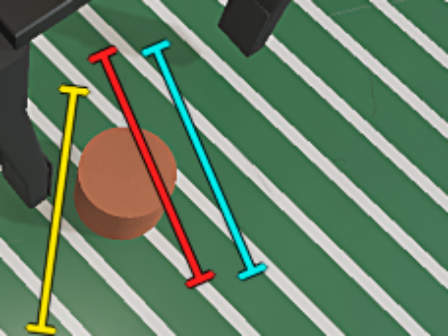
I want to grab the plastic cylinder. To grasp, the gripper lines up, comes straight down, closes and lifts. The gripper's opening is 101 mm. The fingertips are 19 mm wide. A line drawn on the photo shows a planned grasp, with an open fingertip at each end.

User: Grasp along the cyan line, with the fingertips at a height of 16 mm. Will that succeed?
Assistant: No
